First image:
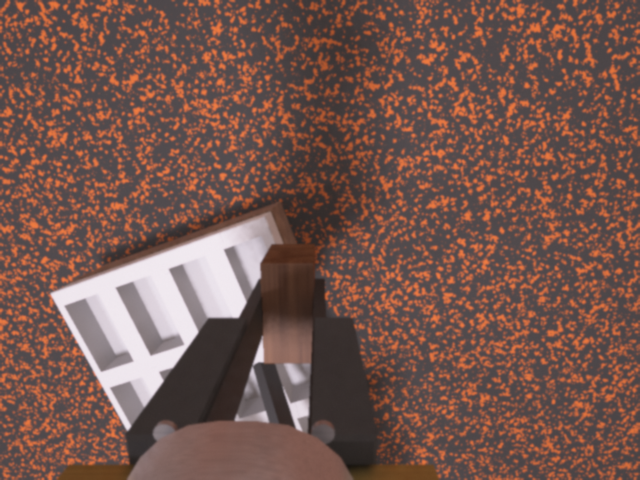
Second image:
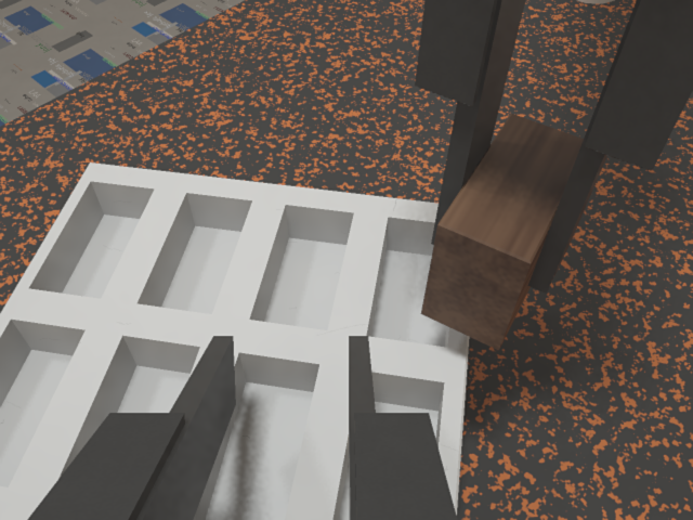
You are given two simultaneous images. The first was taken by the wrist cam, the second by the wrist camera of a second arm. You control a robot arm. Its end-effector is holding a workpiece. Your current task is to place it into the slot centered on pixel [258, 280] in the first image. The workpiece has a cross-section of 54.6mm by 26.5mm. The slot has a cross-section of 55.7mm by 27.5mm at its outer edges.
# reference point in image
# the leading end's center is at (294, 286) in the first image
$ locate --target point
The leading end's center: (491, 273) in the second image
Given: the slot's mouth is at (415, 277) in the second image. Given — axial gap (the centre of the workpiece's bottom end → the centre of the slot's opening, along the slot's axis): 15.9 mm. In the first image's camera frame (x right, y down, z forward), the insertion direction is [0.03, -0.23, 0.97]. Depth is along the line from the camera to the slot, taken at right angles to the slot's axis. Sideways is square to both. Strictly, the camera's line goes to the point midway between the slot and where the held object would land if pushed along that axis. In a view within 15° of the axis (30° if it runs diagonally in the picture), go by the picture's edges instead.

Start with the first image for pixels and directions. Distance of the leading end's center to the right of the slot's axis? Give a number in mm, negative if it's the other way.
22.8
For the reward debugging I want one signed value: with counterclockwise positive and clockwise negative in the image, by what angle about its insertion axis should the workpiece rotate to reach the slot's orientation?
19.8°
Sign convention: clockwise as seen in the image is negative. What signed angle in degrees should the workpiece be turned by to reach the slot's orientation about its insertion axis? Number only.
19.8
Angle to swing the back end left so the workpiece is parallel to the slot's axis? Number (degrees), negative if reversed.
1.3
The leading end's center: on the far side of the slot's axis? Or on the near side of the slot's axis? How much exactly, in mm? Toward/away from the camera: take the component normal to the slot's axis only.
Near side, 12.6 mm
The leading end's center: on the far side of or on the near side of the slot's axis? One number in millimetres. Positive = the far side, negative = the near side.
-12.6
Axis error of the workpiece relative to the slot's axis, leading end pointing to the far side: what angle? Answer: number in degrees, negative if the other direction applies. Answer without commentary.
1.4
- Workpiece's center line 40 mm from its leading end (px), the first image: (288, 312)
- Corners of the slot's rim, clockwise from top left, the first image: (223, 249), (261, 235), (291, 310), (255, 322)
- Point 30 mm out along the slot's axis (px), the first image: (248, 297)
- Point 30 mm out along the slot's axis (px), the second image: (421, 221)
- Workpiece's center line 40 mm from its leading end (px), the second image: (517, 188)
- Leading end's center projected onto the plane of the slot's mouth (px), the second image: (484, 301)
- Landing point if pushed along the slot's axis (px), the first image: (296, 277)
